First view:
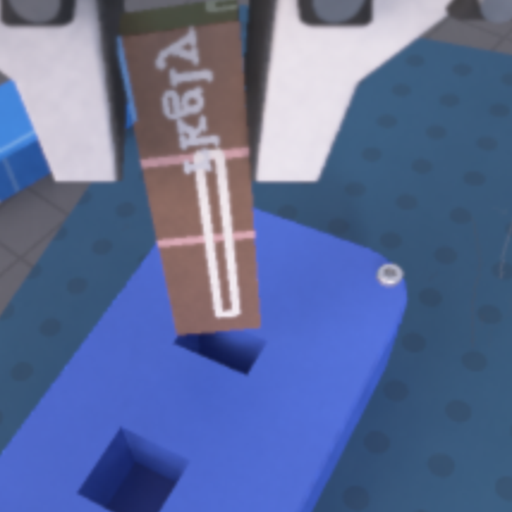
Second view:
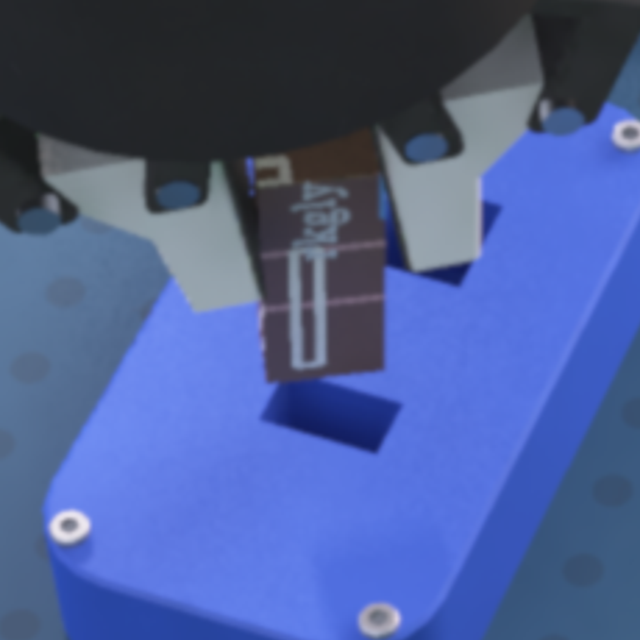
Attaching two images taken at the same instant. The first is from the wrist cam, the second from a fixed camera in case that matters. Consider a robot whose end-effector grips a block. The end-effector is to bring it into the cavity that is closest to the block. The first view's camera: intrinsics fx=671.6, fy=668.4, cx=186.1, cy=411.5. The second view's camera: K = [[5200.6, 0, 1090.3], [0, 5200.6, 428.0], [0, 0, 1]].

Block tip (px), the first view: [218, 317]
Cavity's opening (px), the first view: [220, 342]
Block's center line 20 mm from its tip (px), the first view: [205, 218]
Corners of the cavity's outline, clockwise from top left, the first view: [194, 310], [268, 341], [246, 375], [172, 343]
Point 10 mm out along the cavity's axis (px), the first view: [217, 310]
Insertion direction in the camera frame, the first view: [0.09, 0.46, 0.88]
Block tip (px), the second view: [321, 352]
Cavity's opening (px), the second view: [331, 411]
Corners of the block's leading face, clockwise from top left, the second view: [258, 333], [377, 320], [385, 371], [265, 384]
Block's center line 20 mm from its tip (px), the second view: [320, 272]
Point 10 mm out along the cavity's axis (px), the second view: [324, 359]
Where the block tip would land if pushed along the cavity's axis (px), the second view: [328, 403]
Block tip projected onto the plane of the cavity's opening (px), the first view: [221, 348]
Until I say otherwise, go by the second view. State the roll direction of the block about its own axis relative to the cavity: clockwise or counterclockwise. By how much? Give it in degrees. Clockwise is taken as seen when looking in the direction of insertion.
30° counterclockwise
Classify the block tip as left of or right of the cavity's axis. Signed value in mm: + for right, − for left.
-0.2
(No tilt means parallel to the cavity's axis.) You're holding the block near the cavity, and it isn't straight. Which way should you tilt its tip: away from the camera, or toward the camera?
toward
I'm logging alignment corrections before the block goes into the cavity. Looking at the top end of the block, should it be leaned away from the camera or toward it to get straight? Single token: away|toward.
away
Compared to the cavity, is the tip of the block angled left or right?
Left.
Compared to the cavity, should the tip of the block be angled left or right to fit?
Right.
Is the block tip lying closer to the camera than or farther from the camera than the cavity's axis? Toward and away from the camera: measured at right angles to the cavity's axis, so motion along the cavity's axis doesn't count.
Farther
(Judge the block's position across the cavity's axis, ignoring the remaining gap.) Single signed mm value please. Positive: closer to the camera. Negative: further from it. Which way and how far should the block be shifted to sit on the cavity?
1.4
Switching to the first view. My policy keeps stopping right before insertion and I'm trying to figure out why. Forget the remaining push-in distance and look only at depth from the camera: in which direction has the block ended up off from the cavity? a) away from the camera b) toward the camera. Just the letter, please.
b
